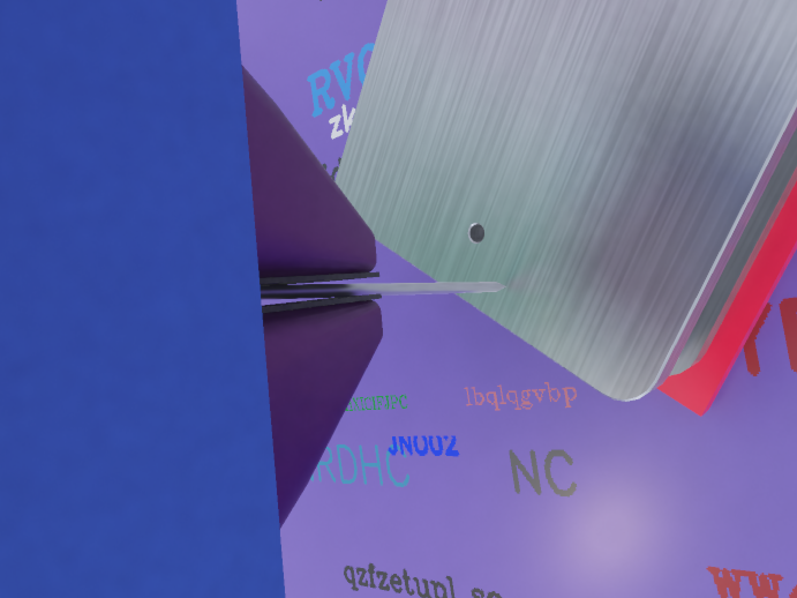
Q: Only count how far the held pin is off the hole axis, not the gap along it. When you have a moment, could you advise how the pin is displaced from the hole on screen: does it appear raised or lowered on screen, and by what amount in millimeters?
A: Lowered, 10.6 mm
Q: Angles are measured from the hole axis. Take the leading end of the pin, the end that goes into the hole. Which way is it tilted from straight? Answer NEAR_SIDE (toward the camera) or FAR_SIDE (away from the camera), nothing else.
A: NEAR_SIDE
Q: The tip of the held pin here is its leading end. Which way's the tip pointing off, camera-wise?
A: Toward the camera.
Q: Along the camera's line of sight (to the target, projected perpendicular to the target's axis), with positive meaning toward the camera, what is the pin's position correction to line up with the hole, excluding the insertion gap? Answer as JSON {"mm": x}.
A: {"mm": -6.4}
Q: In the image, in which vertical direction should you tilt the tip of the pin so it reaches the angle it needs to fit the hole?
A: Up
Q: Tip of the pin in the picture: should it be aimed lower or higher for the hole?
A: higher
